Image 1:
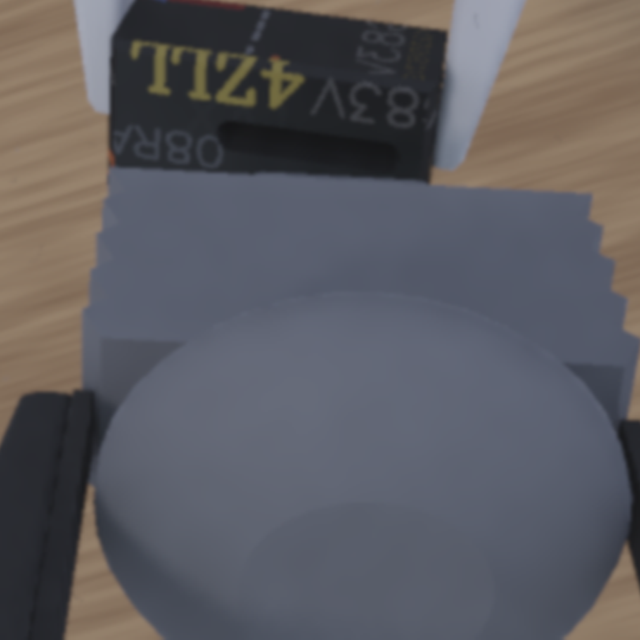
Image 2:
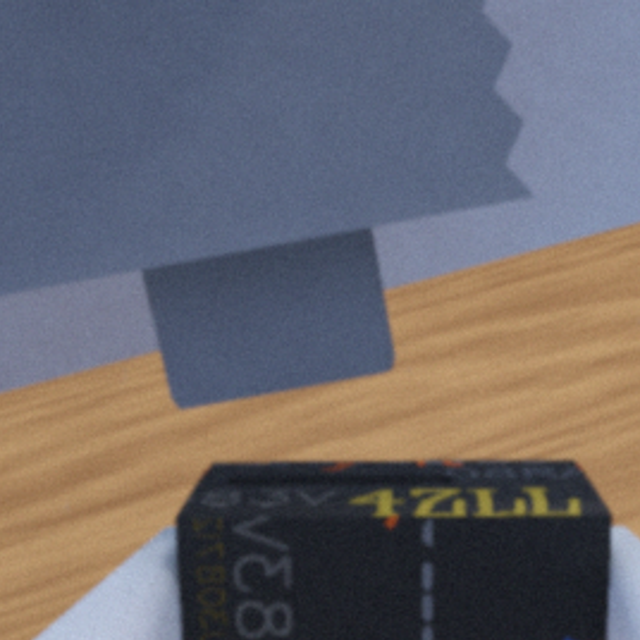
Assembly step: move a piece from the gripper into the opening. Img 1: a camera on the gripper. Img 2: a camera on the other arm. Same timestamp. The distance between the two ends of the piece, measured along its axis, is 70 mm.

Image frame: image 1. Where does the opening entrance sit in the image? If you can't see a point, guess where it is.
(307, 146)

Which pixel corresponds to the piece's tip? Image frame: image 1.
(339, 189)

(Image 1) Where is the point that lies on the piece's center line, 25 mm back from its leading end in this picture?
(347, 303)

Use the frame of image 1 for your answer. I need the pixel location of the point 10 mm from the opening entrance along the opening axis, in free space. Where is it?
(295, 183)

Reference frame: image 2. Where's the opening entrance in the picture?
(341, 480)

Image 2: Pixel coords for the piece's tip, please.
(285, 388)

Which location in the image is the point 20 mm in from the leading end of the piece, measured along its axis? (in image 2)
(246, 202)

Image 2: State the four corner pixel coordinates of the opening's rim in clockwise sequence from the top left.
(230, 476), (453, 474), (455, 483), (225, 485)

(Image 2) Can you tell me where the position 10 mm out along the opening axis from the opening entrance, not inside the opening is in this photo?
(339, 391)

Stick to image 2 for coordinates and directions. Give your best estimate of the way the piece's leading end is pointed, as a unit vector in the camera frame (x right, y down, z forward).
[0.18, 0.94, 0.28]

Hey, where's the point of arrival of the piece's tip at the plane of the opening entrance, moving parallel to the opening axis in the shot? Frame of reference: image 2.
(288, 481)

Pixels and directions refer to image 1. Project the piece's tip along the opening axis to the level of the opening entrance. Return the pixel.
(349, 150)

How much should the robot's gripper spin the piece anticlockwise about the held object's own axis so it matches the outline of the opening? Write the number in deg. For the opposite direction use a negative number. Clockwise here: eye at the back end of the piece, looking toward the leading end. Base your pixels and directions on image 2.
0

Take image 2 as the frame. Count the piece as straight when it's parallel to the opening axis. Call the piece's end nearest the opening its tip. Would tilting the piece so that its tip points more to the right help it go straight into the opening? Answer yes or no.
no
